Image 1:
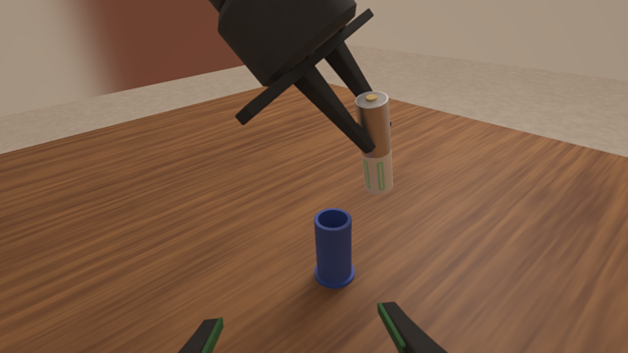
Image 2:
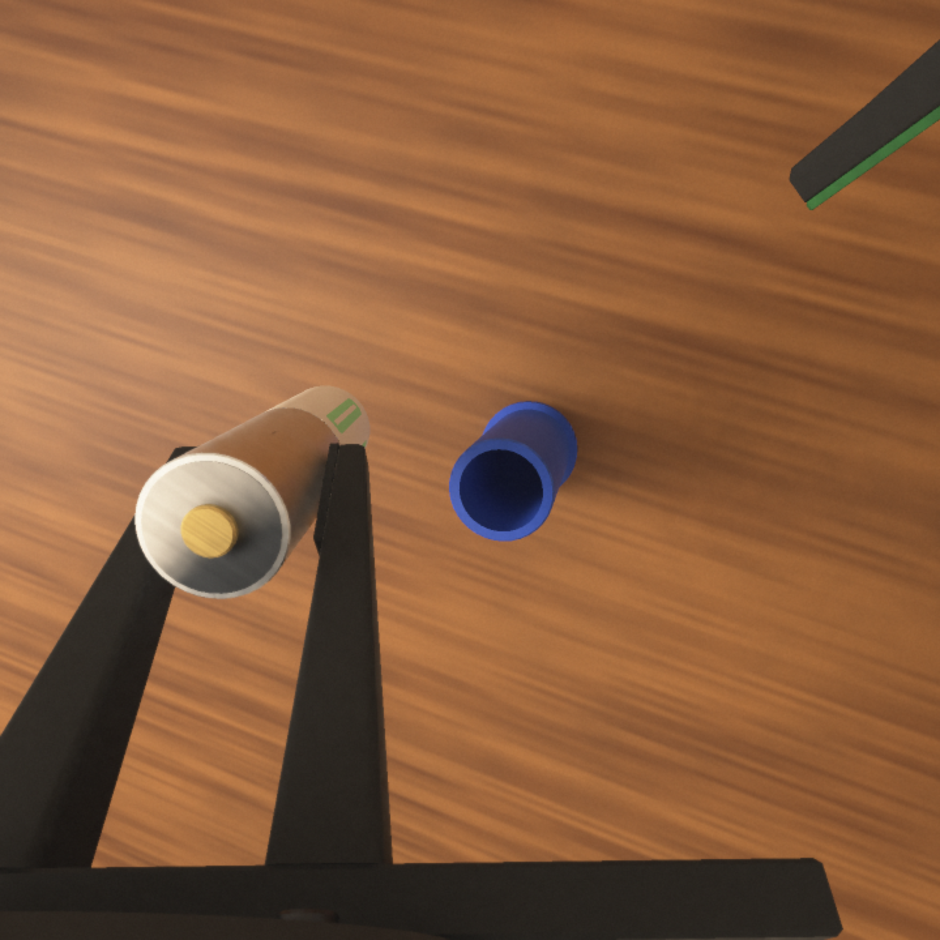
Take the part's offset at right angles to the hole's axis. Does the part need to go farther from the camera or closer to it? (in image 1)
Closer to the camera, by 26 mm.
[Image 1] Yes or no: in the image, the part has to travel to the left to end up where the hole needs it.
Yes
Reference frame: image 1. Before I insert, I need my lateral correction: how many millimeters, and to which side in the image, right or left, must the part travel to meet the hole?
29 mm, left
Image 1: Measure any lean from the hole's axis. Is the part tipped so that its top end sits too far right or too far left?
left
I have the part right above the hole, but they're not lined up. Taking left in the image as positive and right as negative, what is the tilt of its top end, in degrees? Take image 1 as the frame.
6°
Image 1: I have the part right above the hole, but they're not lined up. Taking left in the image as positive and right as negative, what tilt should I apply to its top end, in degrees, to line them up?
-6°
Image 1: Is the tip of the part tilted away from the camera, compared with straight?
Yes
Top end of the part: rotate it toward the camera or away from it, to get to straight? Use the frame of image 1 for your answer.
Away
